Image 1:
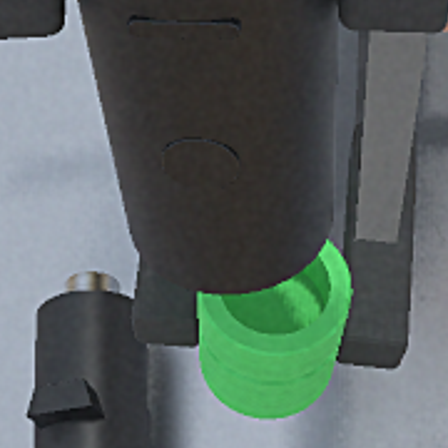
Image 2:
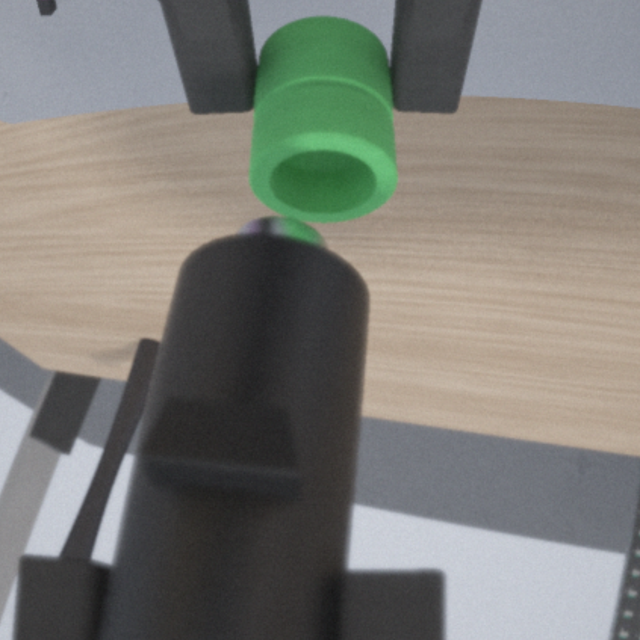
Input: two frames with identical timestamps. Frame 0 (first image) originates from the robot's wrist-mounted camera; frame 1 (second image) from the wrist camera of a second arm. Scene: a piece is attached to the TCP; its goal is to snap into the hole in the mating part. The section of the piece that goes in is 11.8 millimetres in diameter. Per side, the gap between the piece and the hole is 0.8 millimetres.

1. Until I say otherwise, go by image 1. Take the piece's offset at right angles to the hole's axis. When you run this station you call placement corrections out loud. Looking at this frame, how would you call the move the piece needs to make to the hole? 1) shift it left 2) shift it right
2
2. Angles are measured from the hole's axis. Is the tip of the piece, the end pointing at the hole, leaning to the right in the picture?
Yes
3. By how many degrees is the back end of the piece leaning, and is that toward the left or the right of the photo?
4.7°, toward the left.
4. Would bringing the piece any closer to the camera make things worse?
Yes
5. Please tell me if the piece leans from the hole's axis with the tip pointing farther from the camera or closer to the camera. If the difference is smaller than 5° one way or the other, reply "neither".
closer
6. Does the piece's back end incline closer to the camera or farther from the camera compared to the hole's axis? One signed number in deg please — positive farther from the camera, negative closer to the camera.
7.8
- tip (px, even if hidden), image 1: (234, 250)
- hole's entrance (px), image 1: (275, 284)
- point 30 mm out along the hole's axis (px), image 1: (290, 145)
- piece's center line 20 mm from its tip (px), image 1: (222, 131)
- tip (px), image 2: (281, 247)
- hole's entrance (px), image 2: (323, 183)
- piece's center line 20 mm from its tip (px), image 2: (256, 395)
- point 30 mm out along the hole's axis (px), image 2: (321, 412)
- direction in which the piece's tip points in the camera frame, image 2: [0.11, -0.89, 0.44]
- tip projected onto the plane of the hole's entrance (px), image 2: (283, 187)
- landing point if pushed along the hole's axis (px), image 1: (233, 285)
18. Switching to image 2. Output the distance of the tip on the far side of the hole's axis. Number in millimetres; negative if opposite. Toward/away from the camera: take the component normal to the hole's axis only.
1.1
